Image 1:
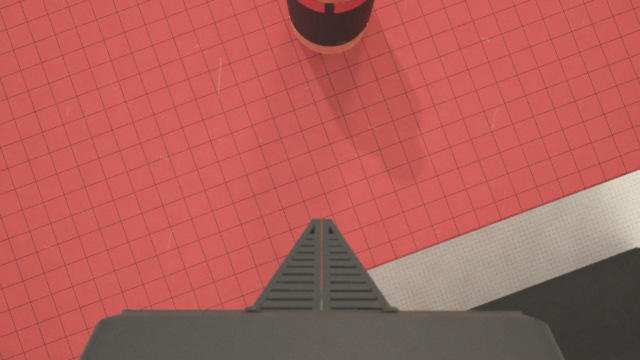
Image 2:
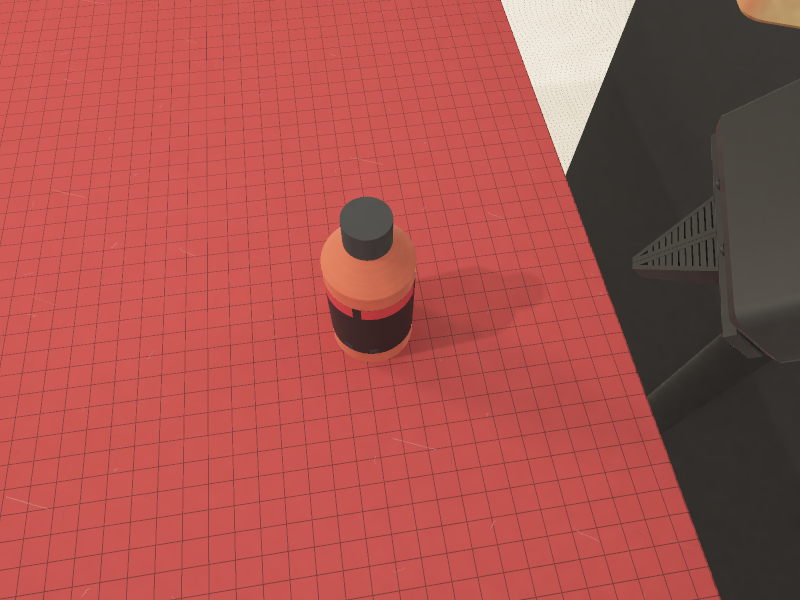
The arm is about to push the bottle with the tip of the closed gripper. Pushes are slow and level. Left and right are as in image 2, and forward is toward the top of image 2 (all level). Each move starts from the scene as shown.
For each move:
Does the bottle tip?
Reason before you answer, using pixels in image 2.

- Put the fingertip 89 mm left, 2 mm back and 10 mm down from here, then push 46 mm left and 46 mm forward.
Center of mass: (370, 288)
Path: (452, 279) to (363, 204)
The push is 125 mm up, and the edge of the base is 28 mm past the center of mass.
Tipping takes table friction over about 0.2, and most tables have more.
Answer: Yes.

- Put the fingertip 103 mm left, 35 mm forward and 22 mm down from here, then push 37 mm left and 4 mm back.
Center of mass: (370, 288)
Path: (423, 231) to (356, 236)
The push is 113 mm up, and the edge of the base is 28 mm past the center of mass.
Tipping takes table friction over about 0.2, and most tables have more.
Answer: Yes.

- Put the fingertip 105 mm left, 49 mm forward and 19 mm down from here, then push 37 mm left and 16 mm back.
Center of mass: (370, 288)
Path: (420, 209) to (352, 232)
The push is 116 mm up, and the edge of the base is 28 mm past the center of mass.
Tipping takes table friction over about 0.2, and most tables have more.
Answer: Yes.
